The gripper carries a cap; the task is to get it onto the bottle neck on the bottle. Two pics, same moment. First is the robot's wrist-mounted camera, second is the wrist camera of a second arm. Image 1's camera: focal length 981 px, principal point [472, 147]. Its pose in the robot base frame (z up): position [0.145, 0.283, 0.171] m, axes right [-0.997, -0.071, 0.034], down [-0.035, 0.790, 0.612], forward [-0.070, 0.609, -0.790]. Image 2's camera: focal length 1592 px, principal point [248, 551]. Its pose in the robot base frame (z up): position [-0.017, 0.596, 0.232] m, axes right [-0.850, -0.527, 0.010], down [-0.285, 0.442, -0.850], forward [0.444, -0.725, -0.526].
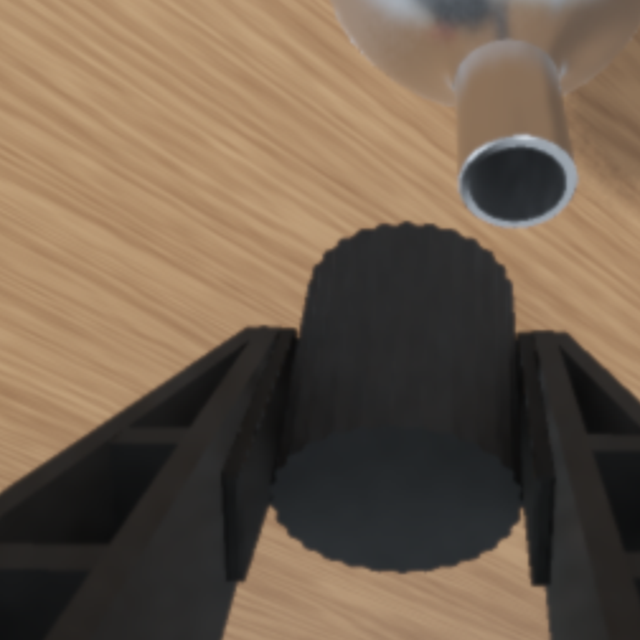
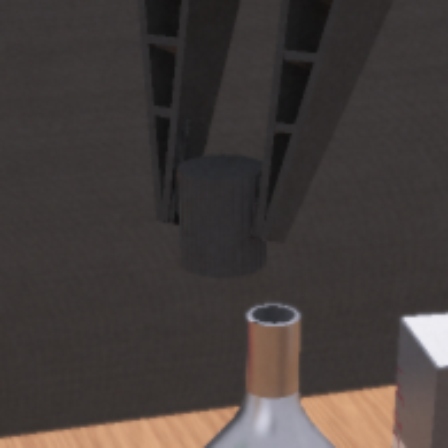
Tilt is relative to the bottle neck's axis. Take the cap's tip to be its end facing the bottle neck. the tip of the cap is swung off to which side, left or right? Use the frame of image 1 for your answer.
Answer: right
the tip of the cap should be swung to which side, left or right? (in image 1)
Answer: left
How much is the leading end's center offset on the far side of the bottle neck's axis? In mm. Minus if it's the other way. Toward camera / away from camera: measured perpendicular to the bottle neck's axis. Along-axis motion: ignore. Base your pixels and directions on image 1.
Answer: 3
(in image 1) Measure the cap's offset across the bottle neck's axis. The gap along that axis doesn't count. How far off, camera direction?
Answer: 3 mm too far from the camera.
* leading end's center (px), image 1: [411, 299]
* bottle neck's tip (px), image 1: [517, 185]
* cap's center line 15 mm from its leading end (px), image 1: [400, 451]
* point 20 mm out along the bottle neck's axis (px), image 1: [537, 358]
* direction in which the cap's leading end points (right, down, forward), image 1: [0.00, -0.60, 0.80]
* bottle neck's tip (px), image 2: [273, 314]
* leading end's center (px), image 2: [223, 262]
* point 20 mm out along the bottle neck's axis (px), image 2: [275, 219]
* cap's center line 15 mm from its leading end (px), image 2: [222, 189]
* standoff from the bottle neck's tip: 10 mm
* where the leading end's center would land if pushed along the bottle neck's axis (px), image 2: [223, 311]
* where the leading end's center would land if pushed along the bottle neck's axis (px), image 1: [412, 216]
